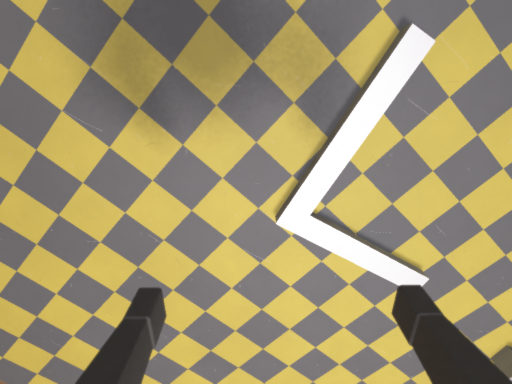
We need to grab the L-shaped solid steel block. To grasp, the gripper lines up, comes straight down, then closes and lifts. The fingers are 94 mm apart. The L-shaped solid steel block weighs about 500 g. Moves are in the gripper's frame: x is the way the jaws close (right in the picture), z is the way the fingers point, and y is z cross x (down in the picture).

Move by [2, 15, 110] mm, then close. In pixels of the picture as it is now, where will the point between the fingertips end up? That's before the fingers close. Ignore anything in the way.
[269, 211]

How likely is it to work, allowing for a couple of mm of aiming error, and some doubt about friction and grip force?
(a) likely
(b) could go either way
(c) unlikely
b
